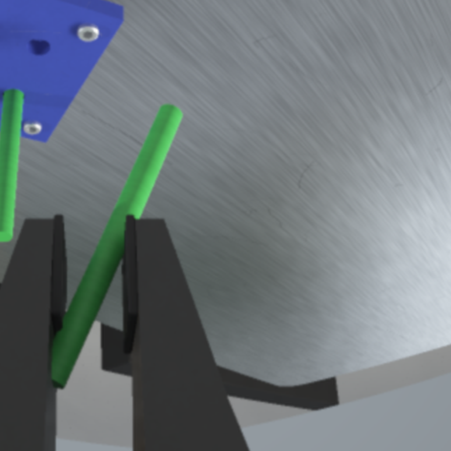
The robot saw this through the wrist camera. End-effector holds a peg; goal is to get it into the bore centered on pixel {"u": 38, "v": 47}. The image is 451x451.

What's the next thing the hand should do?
Swing the peg's back end 22° to the right and 3° away from the viewer, pivoting on its tip. Shift the peg 2.62 cm to the left and 0.16 cm away from the viewer. Then guide it straight in.
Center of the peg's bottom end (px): (170, 112)
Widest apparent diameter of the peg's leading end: 24 px
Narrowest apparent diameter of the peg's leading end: 15 px
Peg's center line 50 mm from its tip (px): (65, 349)
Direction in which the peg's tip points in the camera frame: [0.38, -0.75, 0.54]
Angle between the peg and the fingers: 22°
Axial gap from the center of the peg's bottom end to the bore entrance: 1.90 cm
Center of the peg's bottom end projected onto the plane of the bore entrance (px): (164, 40)
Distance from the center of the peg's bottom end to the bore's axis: 2.62 cm
